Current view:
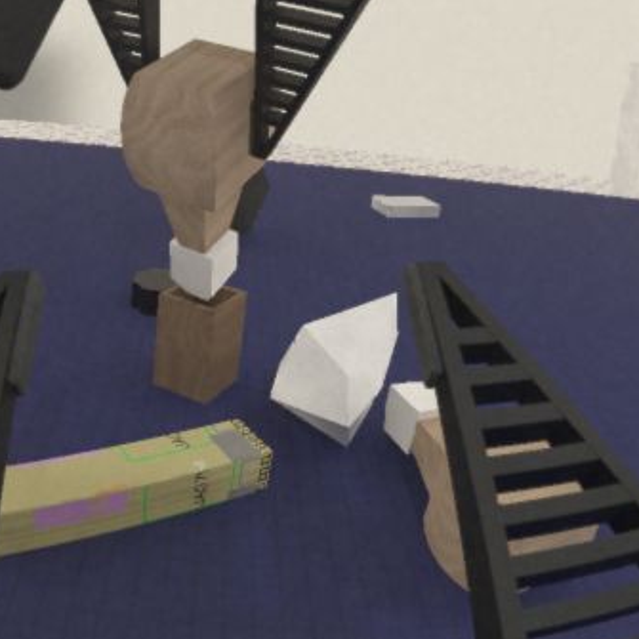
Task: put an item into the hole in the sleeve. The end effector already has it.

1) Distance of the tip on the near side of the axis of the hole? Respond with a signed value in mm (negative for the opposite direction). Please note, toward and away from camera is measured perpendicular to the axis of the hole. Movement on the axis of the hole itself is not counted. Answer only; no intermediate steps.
4

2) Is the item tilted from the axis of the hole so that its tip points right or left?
Right

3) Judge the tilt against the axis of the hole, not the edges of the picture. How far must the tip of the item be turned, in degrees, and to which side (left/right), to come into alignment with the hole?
4 degrees, left

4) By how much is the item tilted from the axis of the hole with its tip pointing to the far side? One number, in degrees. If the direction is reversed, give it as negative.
20

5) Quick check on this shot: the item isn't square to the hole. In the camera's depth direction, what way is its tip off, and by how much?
Away from the camera, 20°

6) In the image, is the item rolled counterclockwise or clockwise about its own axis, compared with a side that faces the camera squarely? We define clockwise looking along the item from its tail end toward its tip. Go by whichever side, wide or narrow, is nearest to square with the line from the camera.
Clockwise
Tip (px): (204, 289)
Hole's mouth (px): (203, 293)
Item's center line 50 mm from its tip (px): (203, 184)
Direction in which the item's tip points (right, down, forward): [0.00, 0.83, 0.56]
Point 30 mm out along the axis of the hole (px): (210, 222)
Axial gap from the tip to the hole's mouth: 3 mm
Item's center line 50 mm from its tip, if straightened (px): (215, 166)
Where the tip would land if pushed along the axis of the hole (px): (203, 297)
